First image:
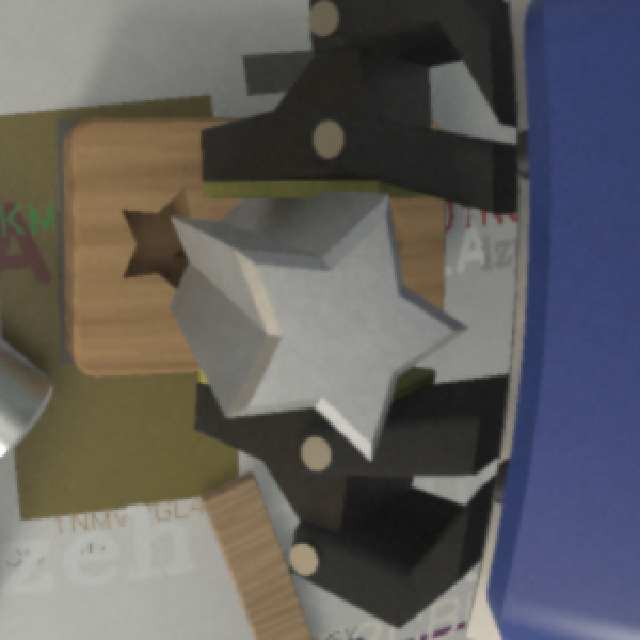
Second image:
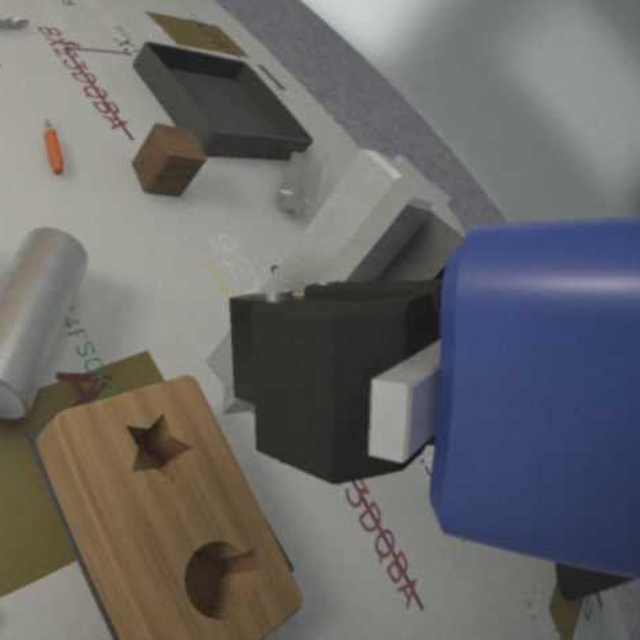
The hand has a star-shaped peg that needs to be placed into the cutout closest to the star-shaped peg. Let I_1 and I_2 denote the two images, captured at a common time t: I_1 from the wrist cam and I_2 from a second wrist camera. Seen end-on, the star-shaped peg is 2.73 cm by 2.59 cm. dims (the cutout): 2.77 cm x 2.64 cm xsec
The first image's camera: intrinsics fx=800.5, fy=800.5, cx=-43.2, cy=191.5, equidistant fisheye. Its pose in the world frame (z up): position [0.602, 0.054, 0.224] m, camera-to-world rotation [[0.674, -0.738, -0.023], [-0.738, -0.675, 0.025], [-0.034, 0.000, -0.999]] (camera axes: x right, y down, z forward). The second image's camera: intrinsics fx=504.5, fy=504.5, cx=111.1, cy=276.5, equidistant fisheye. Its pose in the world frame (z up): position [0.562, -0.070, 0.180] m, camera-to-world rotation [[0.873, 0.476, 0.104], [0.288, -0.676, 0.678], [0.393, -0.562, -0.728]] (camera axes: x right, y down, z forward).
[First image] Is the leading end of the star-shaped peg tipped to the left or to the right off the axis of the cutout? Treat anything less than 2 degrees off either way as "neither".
right

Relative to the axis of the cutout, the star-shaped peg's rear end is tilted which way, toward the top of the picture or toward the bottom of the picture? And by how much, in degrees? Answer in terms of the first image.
down, 1 degree

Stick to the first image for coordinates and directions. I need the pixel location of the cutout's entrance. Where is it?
[167, 243]

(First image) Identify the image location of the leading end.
[230, 260]

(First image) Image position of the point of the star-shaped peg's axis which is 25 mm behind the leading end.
[255, 276]

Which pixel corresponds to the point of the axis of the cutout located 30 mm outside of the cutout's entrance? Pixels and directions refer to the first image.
[198, 252]

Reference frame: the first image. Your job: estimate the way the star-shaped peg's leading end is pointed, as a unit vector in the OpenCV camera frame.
[0.18, -0.01, 0.98]

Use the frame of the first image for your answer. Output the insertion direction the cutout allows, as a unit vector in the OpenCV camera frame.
[0.03, 0.00, 1.00]

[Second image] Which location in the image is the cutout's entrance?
[158, 448]

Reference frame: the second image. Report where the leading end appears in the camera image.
[246, 390]

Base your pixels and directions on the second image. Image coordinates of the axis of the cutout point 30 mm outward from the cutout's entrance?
[203, 419]

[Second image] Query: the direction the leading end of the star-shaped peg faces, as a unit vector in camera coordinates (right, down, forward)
[-0.32, 0.67, 0.66]

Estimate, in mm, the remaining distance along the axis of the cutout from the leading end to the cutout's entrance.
52.8 mm

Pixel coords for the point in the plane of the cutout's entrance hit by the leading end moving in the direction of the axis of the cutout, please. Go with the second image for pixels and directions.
[158, 448]

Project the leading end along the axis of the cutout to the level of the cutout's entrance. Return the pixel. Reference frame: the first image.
[167, 243]
